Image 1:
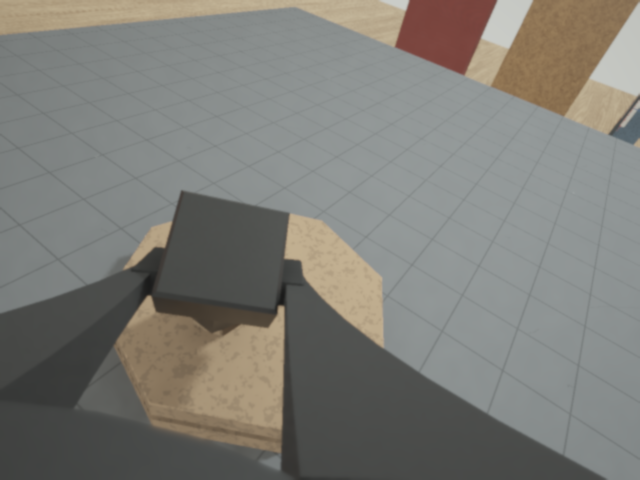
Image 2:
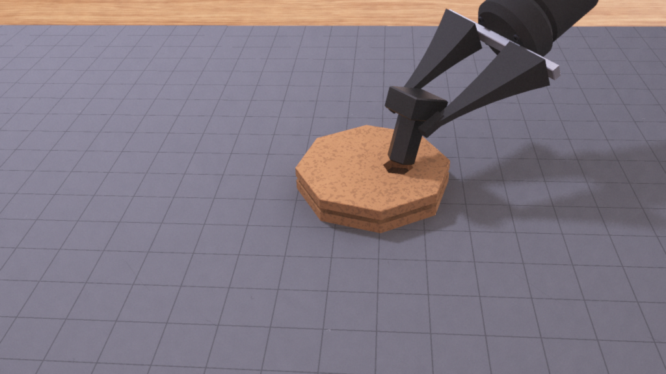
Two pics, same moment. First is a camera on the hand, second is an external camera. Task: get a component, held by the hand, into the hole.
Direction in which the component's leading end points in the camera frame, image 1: [-0.28, 0.43, 0.86]
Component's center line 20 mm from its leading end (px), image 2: x=407, y=133
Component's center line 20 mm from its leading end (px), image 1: x=220, y=286
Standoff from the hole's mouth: 4.8 mm
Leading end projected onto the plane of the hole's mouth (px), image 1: x=216, y=313
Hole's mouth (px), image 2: x=398, y=166

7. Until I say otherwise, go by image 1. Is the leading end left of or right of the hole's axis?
Left

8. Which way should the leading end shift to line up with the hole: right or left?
Right
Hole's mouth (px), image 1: x=219, y=311
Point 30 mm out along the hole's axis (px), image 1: x=222, y=253
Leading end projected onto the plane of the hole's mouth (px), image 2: x=400, y=166

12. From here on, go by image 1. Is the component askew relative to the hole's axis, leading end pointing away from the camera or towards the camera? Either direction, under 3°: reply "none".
Away
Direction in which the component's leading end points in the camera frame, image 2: [-0.22, 0.91, 0.34]

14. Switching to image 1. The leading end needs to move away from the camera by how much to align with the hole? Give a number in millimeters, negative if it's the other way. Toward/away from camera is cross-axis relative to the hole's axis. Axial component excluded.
+1.0

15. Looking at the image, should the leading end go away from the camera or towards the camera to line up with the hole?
Away

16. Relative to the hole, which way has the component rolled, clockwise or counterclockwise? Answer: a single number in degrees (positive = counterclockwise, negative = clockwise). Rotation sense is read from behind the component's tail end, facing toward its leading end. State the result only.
-16

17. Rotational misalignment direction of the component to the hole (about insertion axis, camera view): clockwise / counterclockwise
clockwise

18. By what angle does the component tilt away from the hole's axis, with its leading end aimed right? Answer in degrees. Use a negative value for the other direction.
-2
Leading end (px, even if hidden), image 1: x=217, y=305
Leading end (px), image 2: x=400, y=160
